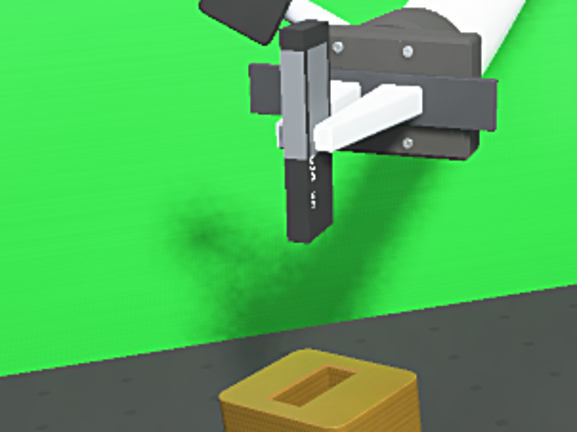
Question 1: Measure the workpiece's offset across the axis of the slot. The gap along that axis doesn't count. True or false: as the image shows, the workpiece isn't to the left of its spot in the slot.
True
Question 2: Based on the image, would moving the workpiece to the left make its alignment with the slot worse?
No
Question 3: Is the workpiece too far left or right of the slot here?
right
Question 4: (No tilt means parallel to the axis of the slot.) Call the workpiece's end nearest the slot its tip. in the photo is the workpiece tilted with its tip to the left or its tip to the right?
left
